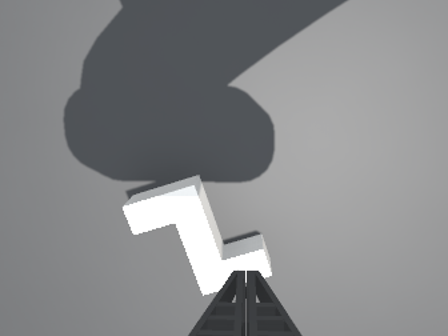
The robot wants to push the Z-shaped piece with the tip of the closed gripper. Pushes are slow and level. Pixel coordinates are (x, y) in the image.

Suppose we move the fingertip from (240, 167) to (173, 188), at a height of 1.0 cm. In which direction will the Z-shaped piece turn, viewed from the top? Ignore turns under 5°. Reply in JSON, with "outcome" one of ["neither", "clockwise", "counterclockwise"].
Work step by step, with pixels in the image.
In the image, it goes mostly left.
The center of mass is at (200, 234).
The push's line passes above the center of mass.
Pushing left, above the center of mass, turns it counterclockwise.
Answer: {"outcome": "counterclockwise"}
